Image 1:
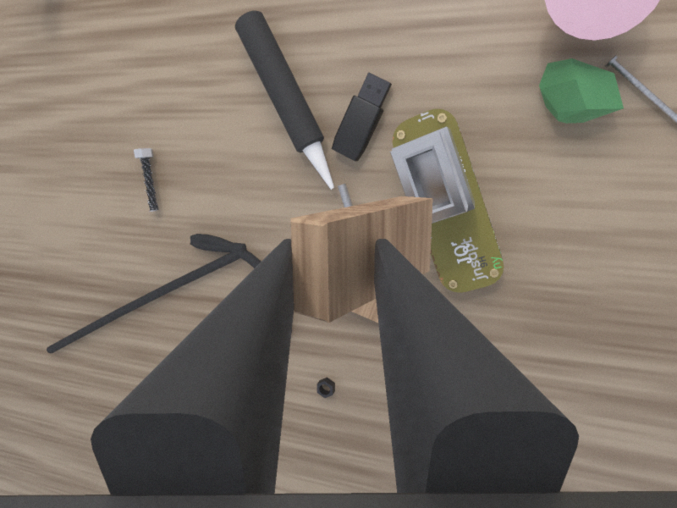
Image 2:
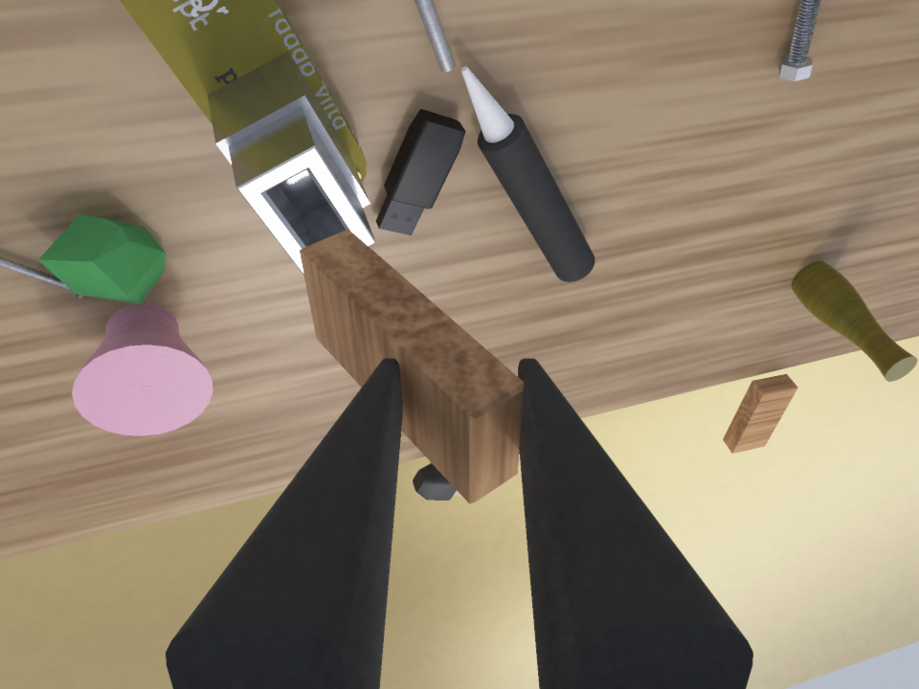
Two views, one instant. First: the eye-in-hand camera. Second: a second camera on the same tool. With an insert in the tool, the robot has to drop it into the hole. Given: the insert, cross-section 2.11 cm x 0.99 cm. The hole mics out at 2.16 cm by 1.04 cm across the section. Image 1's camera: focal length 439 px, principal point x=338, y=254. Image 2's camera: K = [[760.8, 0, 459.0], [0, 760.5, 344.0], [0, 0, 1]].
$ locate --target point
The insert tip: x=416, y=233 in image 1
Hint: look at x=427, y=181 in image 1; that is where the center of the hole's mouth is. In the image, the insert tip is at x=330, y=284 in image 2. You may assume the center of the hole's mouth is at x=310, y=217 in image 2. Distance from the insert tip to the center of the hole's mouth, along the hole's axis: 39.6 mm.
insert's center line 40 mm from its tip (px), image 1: x=333, y=262
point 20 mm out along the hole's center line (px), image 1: x=421, y=185
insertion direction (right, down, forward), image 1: [0.29, -0.22, 0.93]
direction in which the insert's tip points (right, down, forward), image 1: [0.60, -0.20, 0.77]
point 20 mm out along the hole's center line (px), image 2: x=326, y=269
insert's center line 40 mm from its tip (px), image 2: x=462, y=414
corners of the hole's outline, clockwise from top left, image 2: x=266, y=194, x=307, y=172, x=351, y=238, x=313, y=258
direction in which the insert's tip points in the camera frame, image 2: [-0.61, -0.55, 0.57]
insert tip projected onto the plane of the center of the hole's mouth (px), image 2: x=296, y=172
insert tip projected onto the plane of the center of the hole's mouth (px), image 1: x=430, y=214
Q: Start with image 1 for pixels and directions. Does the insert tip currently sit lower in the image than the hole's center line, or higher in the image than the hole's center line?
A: lower
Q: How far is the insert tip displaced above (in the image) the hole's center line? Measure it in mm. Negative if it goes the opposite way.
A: -12.4
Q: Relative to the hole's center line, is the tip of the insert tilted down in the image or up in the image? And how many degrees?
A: up, 1°
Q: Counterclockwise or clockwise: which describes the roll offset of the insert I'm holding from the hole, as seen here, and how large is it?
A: Clockwise, 21°.
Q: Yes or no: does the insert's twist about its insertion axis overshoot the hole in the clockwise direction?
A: Yes
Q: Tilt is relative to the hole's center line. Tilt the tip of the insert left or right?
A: Left
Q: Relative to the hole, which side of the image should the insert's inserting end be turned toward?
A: Left
